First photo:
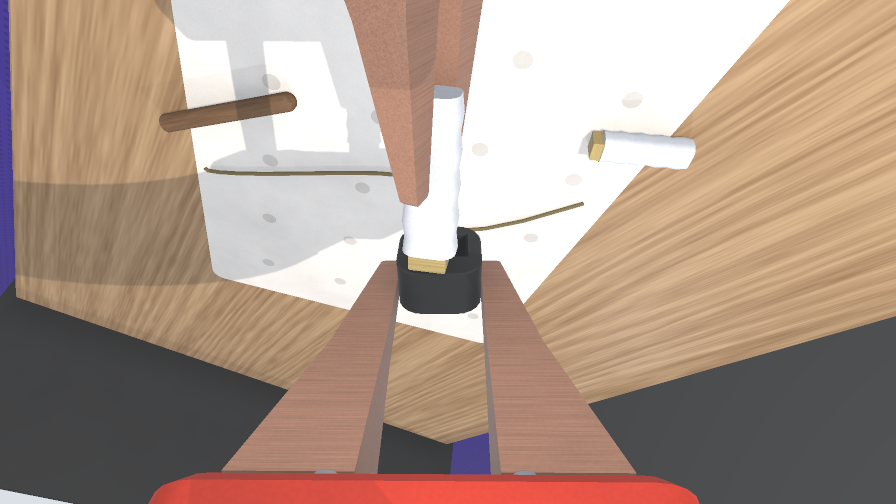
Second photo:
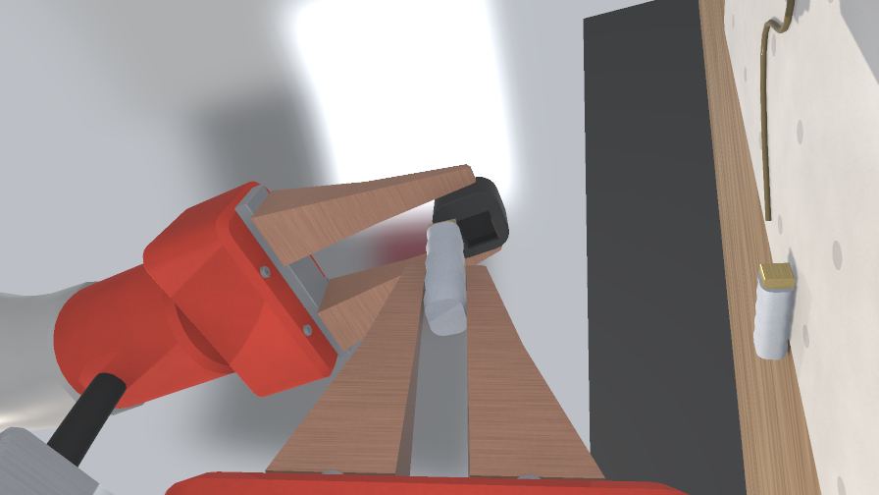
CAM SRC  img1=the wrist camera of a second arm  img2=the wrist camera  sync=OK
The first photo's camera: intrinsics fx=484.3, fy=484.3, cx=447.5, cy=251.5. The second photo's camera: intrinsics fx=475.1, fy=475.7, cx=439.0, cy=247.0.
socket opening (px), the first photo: (446,244)
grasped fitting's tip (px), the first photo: (430,262)
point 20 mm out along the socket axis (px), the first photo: (446,190)
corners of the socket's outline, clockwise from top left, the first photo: (428,234), (465,234), (466,255), (426,255)
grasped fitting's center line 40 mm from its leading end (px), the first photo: (432,136)
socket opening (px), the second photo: (478,230)
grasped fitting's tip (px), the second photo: (445,232)
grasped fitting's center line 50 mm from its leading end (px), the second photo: (446,314)
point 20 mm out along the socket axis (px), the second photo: (479,256)
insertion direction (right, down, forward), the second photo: [0.04, -0.52, 0.85]
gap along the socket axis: 2 mm
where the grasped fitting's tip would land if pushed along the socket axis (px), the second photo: (445,230)
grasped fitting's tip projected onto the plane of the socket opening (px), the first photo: (430,266)

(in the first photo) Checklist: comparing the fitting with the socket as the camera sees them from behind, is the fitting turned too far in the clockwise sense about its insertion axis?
Yes

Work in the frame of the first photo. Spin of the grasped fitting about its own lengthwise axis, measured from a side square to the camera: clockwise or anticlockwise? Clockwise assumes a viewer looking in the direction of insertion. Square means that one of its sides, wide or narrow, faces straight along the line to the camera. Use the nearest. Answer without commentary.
clockwise

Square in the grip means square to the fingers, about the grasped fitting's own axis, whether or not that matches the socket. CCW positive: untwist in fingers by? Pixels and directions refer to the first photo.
-13°

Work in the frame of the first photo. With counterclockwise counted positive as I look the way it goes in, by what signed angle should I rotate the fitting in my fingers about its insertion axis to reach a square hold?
-13°

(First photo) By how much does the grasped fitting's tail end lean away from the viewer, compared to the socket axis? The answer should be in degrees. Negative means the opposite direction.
1

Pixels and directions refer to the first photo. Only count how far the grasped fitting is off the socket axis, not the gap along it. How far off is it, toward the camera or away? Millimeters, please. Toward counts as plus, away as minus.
+12 mm

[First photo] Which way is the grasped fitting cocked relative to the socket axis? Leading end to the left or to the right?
left

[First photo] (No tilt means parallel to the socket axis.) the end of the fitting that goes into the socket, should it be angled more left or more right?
right
